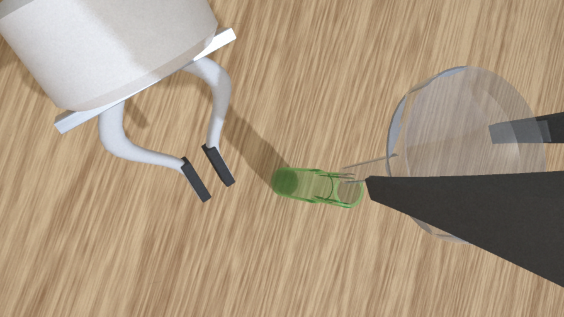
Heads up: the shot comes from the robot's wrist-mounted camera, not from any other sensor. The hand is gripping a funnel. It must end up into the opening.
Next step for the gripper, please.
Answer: Swing the funnel's rear end 6 deg toward the bottom of the picture and 3 deg away from the viewer, pivoting on its tip. Shift the funnel 9 mm toward the bottom of the picture and 5 mm away from the viewer. Then guide it straight in.
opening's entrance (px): (349,190)
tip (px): (346,174)
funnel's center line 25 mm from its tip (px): (370,171)
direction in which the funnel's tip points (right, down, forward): [-0.34, 0.12, 0.93]
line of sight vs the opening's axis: 32 deg
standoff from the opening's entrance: 3 mm
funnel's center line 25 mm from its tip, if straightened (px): (372,176)
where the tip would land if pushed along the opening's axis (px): (343,174)
